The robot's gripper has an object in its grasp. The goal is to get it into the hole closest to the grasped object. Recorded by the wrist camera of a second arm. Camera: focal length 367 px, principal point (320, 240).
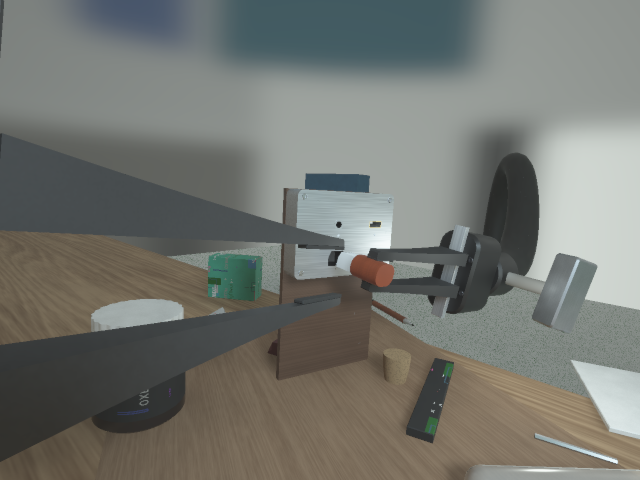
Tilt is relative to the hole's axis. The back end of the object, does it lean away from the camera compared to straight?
Yes

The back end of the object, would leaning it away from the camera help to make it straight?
No

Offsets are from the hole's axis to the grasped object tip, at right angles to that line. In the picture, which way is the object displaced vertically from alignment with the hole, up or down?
Up

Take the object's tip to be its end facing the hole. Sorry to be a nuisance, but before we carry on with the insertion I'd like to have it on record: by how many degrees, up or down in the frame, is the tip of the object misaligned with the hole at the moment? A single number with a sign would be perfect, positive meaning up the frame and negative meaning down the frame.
+3°

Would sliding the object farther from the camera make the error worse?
Yes

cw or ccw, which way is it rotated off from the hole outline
cw
